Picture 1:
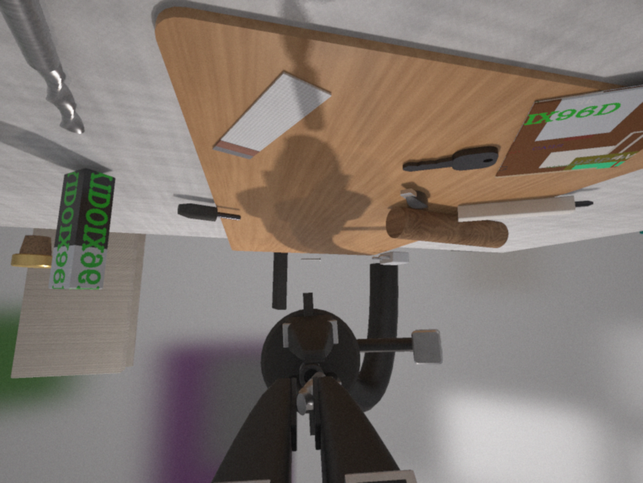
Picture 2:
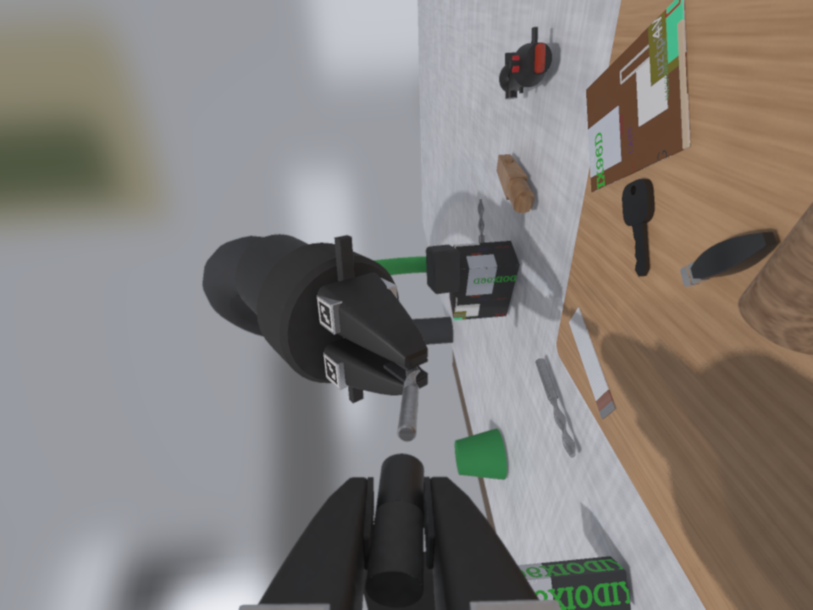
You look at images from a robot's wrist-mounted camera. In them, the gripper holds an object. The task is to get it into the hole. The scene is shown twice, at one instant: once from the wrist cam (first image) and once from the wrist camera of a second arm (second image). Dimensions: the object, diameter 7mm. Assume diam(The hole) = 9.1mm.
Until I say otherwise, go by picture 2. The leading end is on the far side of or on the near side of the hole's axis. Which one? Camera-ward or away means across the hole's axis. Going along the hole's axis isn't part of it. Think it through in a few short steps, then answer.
Leading end at (406, 434), hole at (402, 469)
Gap along the axis ≈ 12.3 mm
Pushed straight in, it lands at (404, 460)
Its miss has a component of 8.7 px to the near side
Scale that way ≈ 2.27 px/mm
Offset = 8.7 / 2.27 = 3.8 mm
=> Near side

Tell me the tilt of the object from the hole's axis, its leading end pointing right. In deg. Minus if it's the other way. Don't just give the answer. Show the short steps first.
Leading end at (406, 434)
50 mm back along its center line: (412, 373)
If it were straight, that would be at (411, 359)
The difference has a component of 2.4 px right
At about 2.14 px/mm, that's 2.4 / 2.14 = 1.1 mm
Its back end leans asin(1.1 / 50) = 1° that way, so its leading end points left
=> -1

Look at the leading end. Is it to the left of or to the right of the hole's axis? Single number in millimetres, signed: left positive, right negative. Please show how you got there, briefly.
Leading end at (406, 434), hole at (402, 469)
Gap along the axis ≈ 12.3 mm
Pushed straight in, it lands at (404, 460)
Its miss has a component of 1.4 px right
Scale that way ≈ 3.02 px/mm
Offset = 1.4 / 3.02 = 0.5 mm
=> -0.5

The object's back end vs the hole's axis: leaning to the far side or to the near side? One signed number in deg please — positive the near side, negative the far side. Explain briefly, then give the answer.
Leading end at (406, 434)
50 mm back along its center line: (412, 373)
If it were straight, that would be at (411, 359)
The difference has a component of 12.6 px to the far side
At about 1.82 px/mm, that's 12.6 / 1.82 = 6.9 mm
Its back end leans asin(6.9 / 50) = 8° that way, so its leading end points to the near side
=> -8
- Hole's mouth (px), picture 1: (311, 377)
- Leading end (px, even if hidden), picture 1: (319, 378)
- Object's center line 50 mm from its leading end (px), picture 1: (308, 394)
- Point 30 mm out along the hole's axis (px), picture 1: (313, 385)
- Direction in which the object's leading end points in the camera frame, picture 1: [0.08, 0.27, 0.96]
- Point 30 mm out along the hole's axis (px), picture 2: (406, 411)
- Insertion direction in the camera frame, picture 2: [-0.05, 0.41, -0.91]
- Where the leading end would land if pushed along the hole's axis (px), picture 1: (318, 375)
